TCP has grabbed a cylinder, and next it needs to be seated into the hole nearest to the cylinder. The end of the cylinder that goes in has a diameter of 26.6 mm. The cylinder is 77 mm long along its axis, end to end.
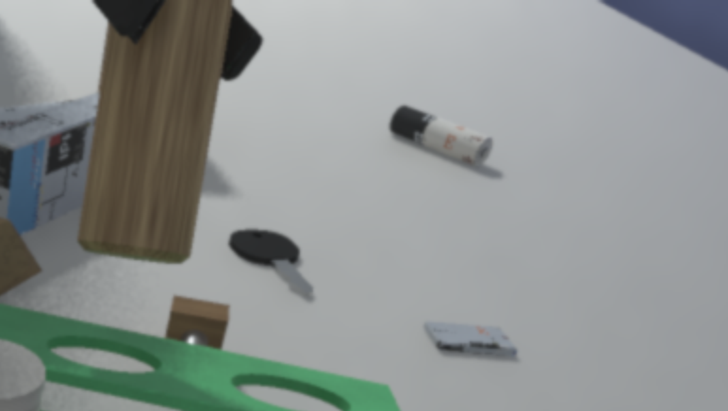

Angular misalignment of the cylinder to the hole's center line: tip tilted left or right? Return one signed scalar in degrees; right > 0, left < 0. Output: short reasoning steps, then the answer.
Tip at (132, 257)
50 mm back along its center line: (167, 35)
If it were straight, that would be at (178, 30)
The difference has a component of 9.8 px left
At about 4.52 px/mm, that's 9.8 / 4.52 = 2.2 mm
Its back end leans asin(2.2 / 50) = 3° that way, so its tip points right
Answer: 3
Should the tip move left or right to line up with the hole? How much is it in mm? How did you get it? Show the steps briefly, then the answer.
Tip at (132, 257), hole at (103, 353)
Gap along the axis ≈ 24.9 mm
Pushed straight in, it lands at (111, 358)
Its miss has a component of 8.4 px right
Scale that way ≈ 4.12 px/mm
Offset = 8.4 / 4.12 = 2.0 mm
Answer: Left, 2.0 mm
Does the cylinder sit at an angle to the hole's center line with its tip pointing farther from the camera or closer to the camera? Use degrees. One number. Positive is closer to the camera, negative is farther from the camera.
12
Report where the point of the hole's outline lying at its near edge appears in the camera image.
(100, 368)
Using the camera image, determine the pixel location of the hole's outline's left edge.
(46, 342)
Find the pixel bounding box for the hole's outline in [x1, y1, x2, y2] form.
[46, 336, 161, 372]
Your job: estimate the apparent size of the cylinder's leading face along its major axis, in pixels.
98 px
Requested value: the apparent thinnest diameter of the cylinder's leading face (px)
5 px
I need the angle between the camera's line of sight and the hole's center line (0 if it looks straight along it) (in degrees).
76 deg
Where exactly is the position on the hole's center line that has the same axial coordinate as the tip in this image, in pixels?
(124, 252)
